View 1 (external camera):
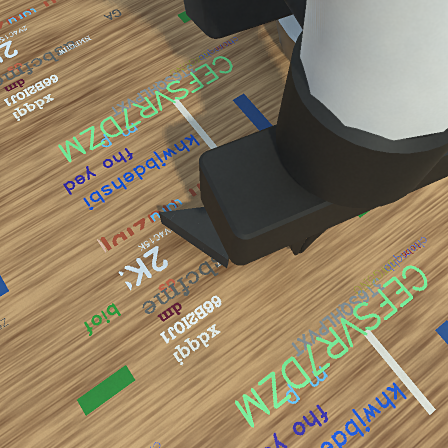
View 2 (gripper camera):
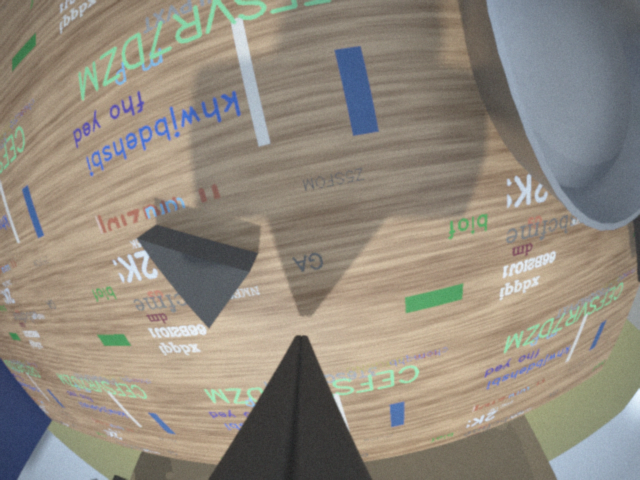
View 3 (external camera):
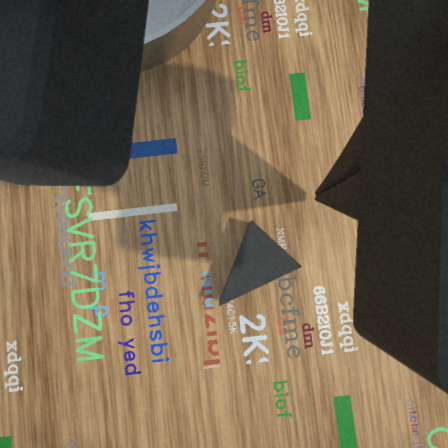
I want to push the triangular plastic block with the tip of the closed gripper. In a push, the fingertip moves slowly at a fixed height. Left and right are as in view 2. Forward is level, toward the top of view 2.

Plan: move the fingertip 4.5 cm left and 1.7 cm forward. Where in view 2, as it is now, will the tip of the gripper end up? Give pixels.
(209, 309)

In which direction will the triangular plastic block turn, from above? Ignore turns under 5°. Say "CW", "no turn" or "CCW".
CW
